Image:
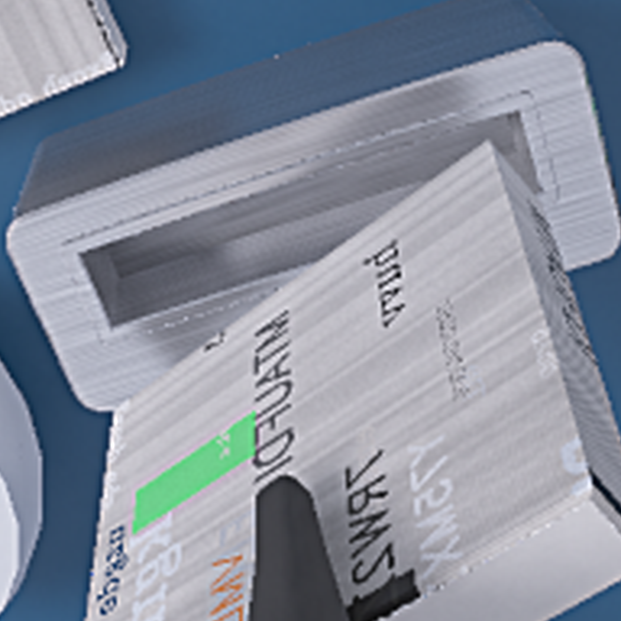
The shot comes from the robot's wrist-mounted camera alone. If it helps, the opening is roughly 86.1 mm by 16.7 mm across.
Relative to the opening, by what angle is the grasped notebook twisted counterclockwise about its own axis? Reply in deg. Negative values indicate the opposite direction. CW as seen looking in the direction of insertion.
22
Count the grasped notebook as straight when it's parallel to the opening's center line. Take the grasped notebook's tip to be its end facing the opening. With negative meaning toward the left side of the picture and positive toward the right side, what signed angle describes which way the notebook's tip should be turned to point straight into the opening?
-3°
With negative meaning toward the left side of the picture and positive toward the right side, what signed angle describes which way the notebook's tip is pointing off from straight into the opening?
+3°
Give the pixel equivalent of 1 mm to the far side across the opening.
5.0
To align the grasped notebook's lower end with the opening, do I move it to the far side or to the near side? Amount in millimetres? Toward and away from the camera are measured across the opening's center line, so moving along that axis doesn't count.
7.4 mm to the near side
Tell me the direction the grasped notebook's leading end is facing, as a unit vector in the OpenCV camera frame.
[0.08, -0.66, 0.75]
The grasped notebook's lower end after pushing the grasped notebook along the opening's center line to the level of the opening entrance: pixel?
[310, 258]
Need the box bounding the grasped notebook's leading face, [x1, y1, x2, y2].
[121, 141, 534, 448]
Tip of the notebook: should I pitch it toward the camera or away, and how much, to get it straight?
Away, 7°
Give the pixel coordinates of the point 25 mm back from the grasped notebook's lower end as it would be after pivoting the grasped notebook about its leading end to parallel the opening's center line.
[328, 375]
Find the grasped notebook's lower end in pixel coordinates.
[318, 306]
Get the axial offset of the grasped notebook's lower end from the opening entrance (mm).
20.6
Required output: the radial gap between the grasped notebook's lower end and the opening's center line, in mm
7.4
